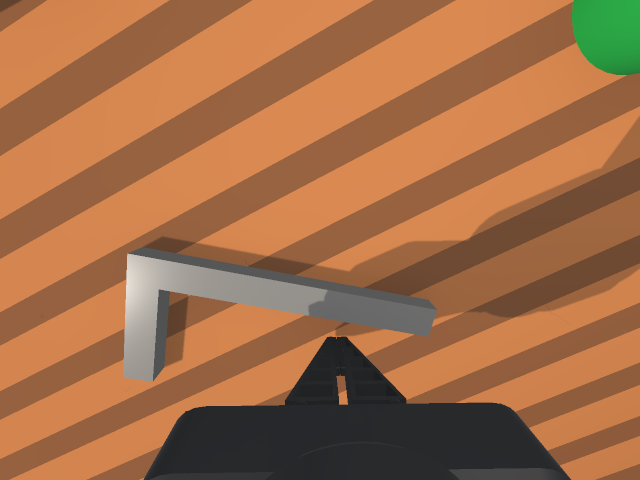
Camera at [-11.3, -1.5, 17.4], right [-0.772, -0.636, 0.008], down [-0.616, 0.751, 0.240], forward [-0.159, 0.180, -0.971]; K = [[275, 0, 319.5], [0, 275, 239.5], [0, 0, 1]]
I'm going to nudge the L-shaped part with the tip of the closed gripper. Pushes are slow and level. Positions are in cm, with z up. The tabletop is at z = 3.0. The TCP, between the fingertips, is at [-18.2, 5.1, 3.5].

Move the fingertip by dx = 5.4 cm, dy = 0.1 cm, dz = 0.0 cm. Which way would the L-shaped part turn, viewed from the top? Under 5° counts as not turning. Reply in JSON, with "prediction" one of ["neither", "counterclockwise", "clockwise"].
{"prediction": "counterclockwise"}

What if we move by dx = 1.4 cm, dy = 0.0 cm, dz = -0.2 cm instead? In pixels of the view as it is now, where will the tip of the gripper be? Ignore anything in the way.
[317, 324]
